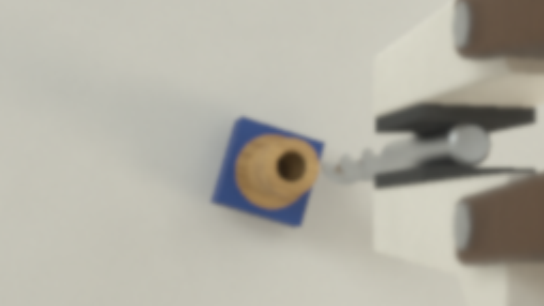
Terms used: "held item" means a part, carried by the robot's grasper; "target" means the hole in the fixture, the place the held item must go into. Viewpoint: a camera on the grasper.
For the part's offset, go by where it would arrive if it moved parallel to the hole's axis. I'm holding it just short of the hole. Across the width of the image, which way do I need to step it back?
To the left.

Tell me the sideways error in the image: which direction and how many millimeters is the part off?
Right, 5.8 mm

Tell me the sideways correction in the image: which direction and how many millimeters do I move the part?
Left, 5.8 mm

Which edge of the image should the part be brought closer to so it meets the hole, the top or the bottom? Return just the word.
top

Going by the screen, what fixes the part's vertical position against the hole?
Bring it higher

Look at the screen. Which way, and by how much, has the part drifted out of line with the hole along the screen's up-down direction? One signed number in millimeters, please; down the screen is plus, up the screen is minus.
+1.2 mm
